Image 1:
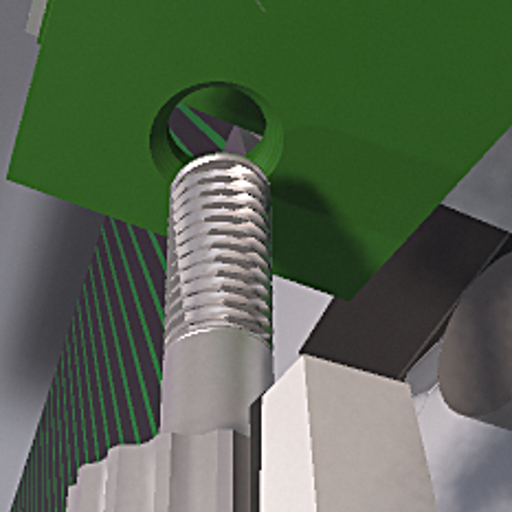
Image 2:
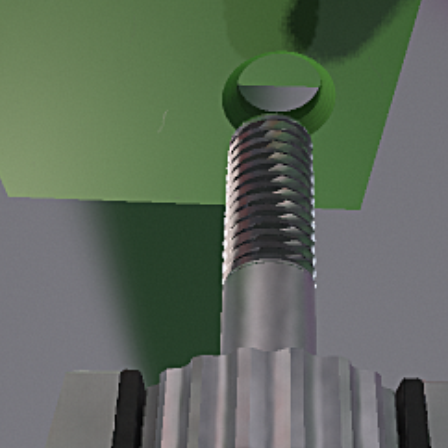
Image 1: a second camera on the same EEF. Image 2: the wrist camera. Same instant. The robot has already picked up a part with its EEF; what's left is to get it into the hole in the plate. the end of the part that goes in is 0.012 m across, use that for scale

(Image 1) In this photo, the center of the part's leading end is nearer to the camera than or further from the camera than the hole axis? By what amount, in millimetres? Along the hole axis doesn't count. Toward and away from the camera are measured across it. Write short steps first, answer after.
Image 1: tip at (220, 191), hole at (215, 144)
Image 2: tip at (270, 145), hole at (278, 101)
Let g be the gap along the axis, d the offset away from image 1's camera, and s the offset to the right in image 1
s ≈ 0.9 mm
In image 1 it looks 5.0 mm out along the axis: 0.62 g + 0.79 d - 0.01 s = 5.0
In image 2 it looks 5.6 mm out along the axis: 0.68 g - 0.25 d - 0.69 s = 5.6
Solving: g = 8.9 mm, d = -0.7 mm
So: nearer, 0.7 mm
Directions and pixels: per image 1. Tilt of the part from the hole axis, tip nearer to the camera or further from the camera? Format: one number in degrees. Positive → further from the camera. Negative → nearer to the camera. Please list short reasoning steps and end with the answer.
Tip at (220, 191)
30 mm back along its center line: (217, 409)
If it were straight, that would be at (207, 402)
The difference has a component of 6.8 px further from the camera
At about 5.66 px/mm, that's 6.8 / 5.66 = 1.2 mm
Its back end leans asin(1.2 / 30) = 2° that way, so its tip points nearer to the camera
So: -2
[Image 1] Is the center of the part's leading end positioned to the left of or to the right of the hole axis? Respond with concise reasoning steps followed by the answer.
Tip at (220, 191), hole at (215, 144)
Gap along the axis ≈ 8.9 mm
Pushed straight in, it lands at (223, 140)
Its miss has a component of 6.9 px to the right
Scale that way ≈ 8.13 px/mm
Offset = 6.9 / 8.13 = 0.8 mm
So: right
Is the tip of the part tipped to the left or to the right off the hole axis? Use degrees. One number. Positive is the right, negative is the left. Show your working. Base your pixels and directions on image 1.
Tip at (220, 191)
30 mm back along its center line: (217, 409)
If it were straight, that would be at (207, 402)
The difference has a component of 10.0 px to the right
At about 9.83 px/mm, that's 10.0 / 9.83 = 1.0 mm
Its back end leans asin(1.0 / 30) = 2° that way, so its tip points to the left
So: -2
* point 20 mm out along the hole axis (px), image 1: (208, 266)
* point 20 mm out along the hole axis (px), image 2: (273, 213)
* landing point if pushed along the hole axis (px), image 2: (272, 98)
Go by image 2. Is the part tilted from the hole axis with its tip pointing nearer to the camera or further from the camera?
further
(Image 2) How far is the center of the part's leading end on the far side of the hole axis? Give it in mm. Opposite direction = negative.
-0.6
